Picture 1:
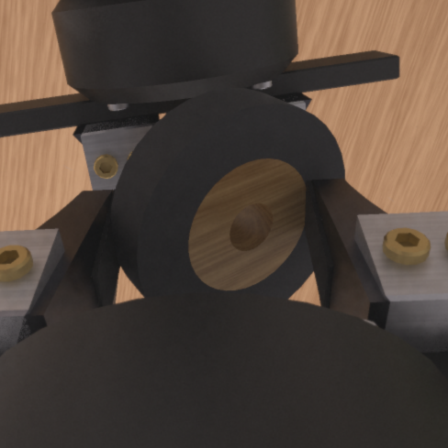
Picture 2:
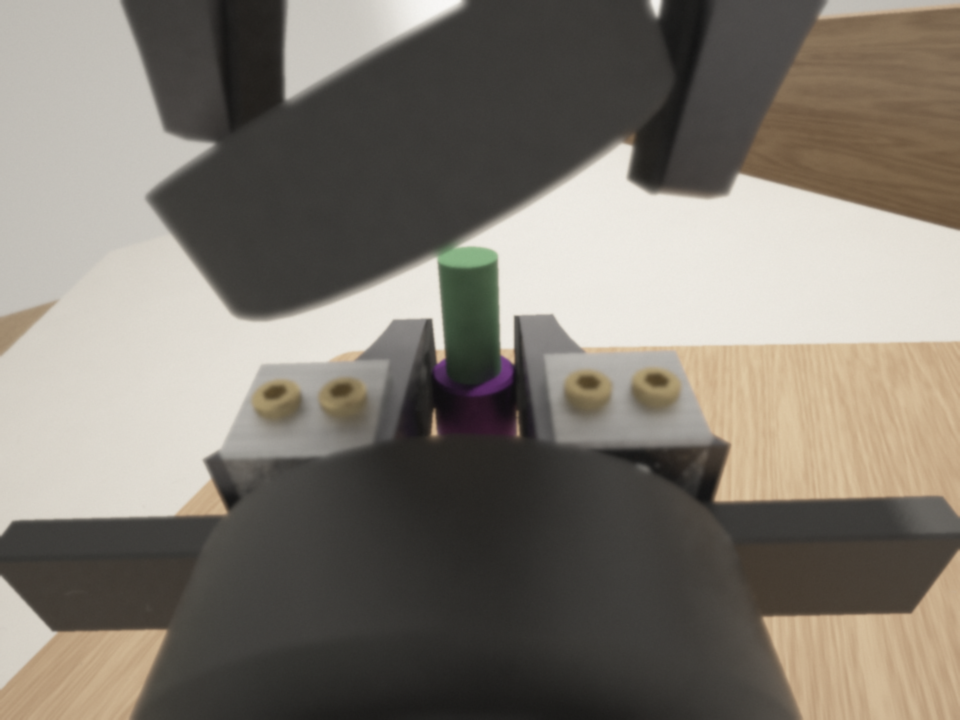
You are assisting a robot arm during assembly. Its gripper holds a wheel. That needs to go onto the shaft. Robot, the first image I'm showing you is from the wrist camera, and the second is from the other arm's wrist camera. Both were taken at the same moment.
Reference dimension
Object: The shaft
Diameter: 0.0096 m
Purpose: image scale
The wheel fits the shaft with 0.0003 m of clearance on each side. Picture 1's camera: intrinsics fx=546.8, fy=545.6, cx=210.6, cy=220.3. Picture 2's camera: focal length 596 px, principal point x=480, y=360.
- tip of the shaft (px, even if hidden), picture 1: x=215, y=262
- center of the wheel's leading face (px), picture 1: x=216, y=201
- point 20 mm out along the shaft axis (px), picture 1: x=226, y=311
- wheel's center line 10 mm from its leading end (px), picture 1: x=244, y=222
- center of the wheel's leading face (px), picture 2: x=443, y=192
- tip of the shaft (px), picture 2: x=467, y=256
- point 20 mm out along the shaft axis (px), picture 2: x=460, y=118
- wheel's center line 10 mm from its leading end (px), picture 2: x=394, y=97
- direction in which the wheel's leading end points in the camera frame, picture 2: [0.45, 0.80, 0.41]
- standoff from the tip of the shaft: 16.5 mm
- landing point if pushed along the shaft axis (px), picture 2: x=453, y=335
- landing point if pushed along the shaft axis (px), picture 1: x=207, y=169

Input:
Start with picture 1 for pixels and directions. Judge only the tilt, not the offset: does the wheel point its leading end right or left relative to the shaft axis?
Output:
left

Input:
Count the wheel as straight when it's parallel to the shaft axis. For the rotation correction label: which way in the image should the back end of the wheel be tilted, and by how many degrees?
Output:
Left, 24°

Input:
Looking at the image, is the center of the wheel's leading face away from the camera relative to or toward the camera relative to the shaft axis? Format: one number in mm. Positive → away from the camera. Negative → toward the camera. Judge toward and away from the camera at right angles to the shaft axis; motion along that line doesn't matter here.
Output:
-26.2

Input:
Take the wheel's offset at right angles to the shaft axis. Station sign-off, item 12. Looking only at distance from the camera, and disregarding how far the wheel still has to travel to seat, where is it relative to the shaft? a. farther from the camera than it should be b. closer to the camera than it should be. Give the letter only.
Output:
b

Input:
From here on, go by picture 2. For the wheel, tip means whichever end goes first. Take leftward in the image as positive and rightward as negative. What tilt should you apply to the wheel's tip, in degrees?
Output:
24°

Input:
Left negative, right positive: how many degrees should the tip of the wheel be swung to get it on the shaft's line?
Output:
-24°
